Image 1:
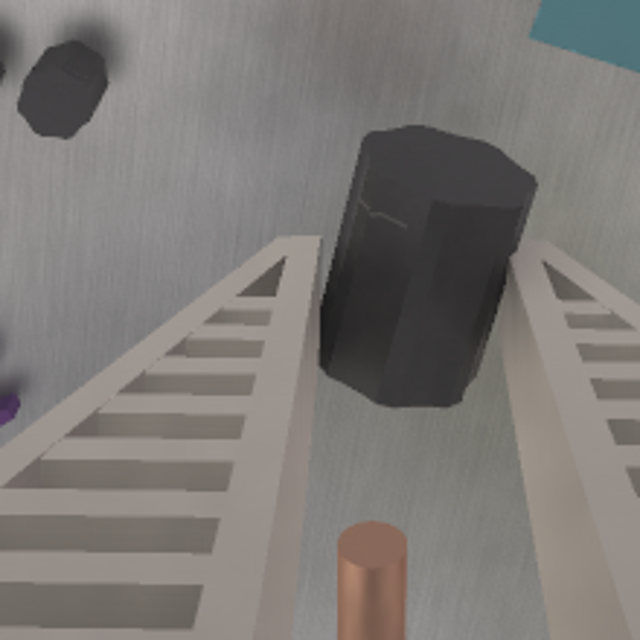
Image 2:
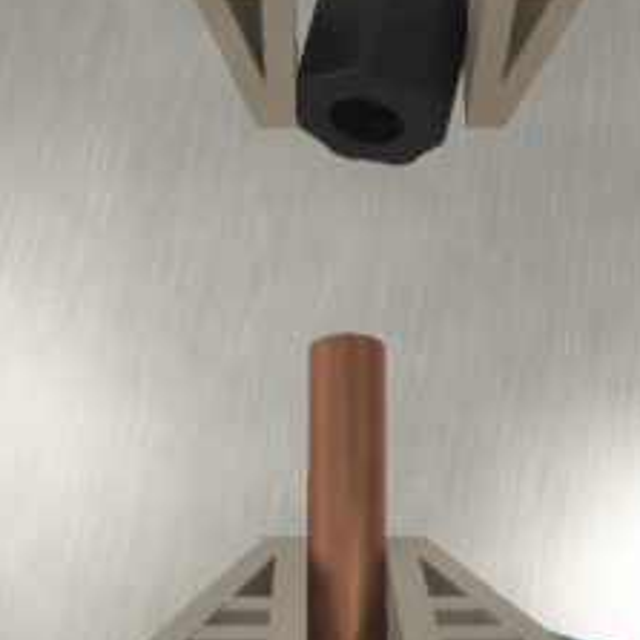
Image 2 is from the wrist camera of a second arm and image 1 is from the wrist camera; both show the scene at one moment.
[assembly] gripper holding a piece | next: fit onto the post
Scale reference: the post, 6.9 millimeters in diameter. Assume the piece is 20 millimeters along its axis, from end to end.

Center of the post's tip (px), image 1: x=372, y=544
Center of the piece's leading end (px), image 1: x=393, y=362
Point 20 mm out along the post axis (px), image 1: x=374, y=373
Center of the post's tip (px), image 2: x=347, y=348
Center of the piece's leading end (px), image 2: x=365, y=121
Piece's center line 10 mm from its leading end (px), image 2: x=388, y=30
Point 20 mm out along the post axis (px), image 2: x=347, y=149
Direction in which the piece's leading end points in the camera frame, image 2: [-0.23, 0.94, -0.24]
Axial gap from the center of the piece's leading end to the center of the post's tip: 22.1 mm
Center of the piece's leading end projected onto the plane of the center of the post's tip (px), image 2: x=366, y=343
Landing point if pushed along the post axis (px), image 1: x=389, y=553

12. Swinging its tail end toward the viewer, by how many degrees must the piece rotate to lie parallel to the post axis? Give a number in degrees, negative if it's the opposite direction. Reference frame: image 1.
1

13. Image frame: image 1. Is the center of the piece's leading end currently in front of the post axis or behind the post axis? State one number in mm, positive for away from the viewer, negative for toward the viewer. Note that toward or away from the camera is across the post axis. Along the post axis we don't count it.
-1.3

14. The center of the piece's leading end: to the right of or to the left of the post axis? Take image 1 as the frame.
Right

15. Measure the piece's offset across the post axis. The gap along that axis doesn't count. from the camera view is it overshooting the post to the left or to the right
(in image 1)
to the right

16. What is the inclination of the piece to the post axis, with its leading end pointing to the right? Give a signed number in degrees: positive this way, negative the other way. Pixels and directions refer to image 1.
-13

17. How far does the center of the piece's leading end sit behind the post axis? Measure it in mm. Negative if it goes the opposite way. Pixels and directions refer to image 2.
-1.3

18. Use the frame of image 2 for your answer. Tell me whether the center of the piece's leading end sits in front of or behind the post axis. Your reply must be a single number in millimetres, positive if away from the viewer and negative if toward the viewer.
-1.3
